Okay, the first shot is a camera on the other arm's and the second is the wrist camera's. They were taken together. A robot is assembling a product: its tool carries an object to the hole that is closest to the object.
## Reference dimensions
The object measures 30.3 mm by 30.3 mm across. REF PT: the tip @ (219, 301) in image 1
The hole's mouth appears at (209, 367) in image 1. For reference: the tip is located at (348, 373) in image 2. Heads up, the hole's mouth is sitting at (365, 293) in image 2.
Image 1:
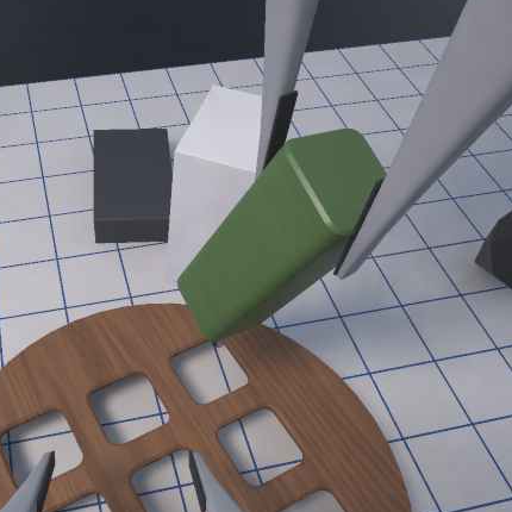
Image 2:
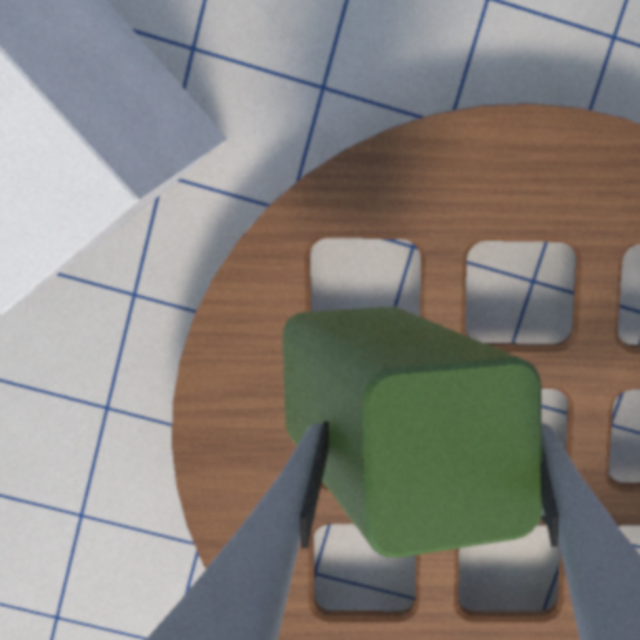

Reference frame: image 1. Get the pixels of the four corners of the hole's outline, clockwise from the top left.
(166, 356), (219, 332), (254, 379), (198, 406)

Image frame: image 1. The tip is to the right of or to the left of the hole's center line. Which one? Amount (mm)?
left, 2.3 mm

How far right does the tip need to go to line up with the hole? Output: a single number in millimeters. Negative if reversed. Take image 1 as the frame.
2.3

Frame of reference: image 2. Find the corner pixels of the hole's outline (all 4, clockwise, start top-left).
(309, 239), (420, 241), (419, 346), (310, 345)

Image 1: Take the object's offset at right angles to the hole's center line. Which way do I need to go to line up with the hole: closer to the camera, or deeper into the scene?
Deeper into the scene.

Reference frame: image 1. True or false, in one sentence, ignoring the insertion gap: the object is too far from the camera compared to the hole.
False, it is not too far from the camera.

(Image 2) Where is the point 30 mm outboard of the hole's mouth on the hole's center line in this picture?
(357, 327)

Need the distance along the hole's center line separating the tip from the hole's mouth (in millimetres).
54.6 mm

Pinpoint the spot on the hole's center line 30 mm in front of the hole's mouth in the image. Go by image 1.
(217, 333)

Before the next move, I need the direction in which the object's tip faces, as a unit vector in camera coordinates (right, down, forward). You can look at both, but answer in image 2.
[-0.34, -0.05, 0.94]

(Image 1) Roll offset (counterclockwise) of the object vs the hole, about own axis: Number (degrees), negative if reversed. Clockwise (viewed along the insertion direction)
1

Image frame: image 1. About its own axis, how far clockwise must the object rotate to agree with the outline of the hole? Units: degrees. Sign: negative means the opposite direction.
1

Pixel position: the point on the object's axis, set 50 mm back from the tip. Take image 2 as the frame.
(409, 420)

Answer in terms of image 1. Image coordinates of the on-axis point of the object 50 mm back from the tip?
(290, 232)

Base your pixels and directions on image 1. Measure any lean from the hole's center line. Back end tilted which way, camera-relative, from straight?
Toward the camera.

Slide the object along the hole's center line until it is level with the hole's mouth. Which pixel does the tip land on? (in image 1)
(204, 369)

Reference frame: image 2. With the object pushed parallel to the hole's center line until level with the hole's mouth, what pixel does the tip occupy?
(364, 303)

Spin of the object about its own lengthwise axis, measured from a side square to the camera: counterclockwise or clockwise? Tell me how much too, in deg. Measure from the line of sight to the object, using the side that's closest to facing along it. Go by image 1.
clockwise, 20°
